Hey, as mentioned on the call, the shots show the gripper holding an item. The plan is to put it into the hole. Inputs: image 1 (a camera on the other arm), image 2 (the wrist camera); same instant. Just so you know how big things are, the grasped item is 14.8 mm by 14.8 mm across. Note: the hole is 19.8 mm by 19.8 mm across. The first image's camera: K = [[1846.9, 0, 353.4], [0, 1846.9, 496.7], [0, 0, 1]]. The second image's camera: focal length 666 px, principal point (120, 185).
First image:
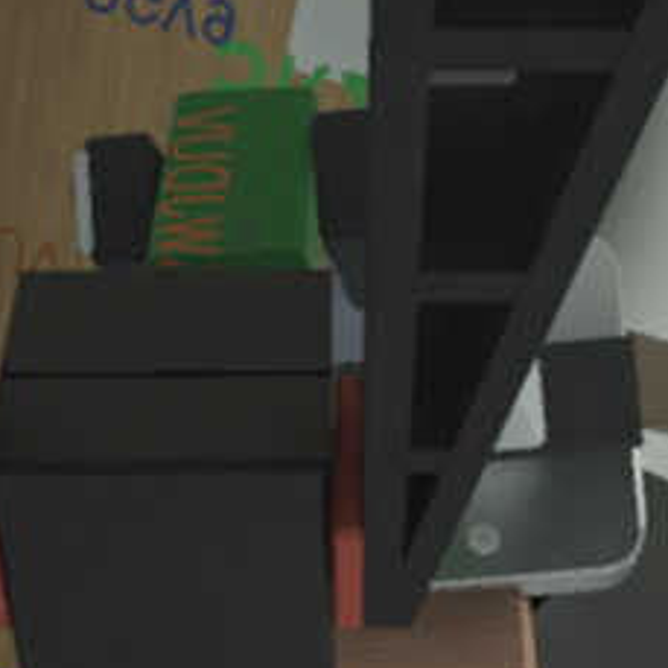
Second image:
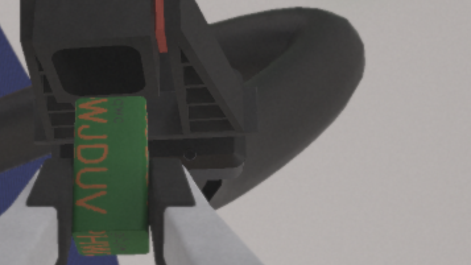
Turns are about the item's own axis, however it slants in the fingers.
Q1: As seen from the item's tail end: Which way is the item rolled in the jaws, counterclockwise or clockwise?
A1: counterclockwise

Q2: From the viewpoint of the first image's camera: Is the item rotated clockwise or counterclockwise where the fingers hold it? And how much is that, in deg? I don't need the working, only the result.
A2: clockwise, 4 degrees

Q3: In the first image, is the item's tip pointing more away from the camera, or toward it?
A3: toward
